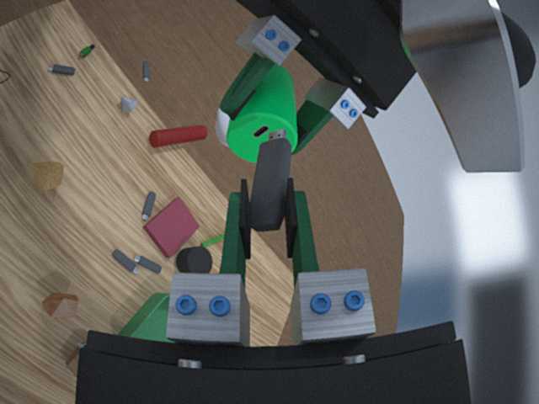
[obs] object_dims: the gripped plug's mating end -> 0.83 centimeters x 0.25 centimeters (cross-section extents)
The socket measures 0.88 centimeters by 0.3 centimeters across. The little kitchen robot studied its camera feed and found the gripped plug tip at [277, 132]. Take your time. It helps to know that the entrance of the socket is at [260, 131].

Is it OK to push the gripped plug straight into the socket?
Not yet. Tilt the gripped plug's tail end 4° right and 5° to the near side, pivoting on its leading end. Twist it 19° counterclockwise, as seen from its tail end. Shift the gripped plug 7 mm left and 11 mm to the far side. Then guide it straight in.
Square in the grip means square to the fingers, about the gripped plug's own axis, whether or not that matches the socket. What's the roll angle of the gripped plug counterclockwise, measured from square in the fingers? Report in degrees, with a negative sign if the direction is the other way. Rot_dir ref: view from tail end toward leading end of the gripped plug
28
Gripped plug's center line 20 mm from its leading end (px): [272, 171]
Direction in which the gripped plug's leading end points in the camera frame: [0.11, -0.88, 0.46]
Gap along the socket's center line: 12 mm
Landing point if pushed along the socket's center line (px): [277, 114]
